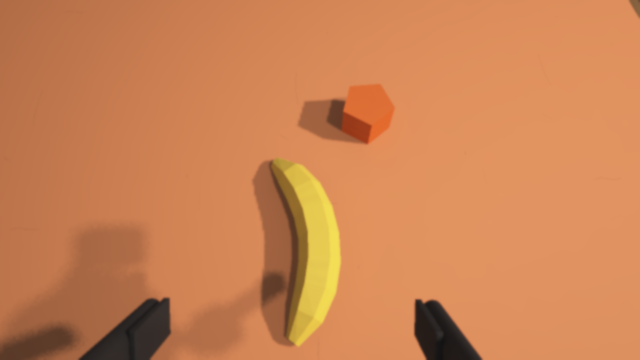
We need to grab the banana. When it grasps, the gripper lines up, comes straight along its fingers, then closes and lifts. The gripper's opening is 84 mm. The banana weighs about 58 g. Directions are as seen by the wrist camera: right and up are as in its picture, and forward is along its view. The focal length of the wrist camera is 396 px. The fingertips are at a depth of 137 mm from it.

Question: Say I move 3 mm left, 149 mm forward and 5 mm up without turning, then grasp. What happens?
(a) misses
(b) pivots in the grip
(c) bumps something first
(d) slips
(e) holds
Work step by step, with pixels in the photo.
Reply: Open fingertips: (245, 237) and (361, 237)
Their height above the table: 11 mm
Way in: clear.
The fingers overlap it by 21 mm from their tips.
Width at the pads: 28 mm
Once gripped, the pads press on it head-on.
Weight: about 58 g
Center of mass: (310, 236)
The pads can hold that.
Answer: e
